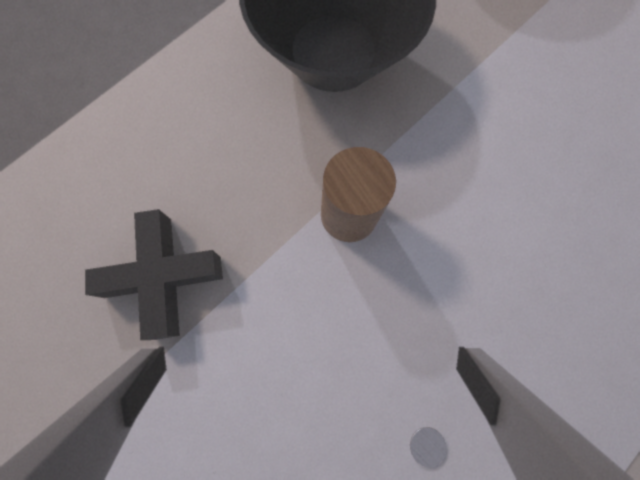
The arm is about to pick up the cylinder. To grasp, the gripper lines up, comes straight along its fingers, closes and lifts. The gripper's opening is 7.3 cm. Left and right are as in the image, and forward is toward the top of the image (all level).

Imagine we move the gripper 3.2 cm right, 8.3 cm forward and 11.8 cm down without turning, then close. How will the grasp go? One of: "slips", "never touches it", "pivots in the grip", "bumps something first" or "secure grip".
secure grip
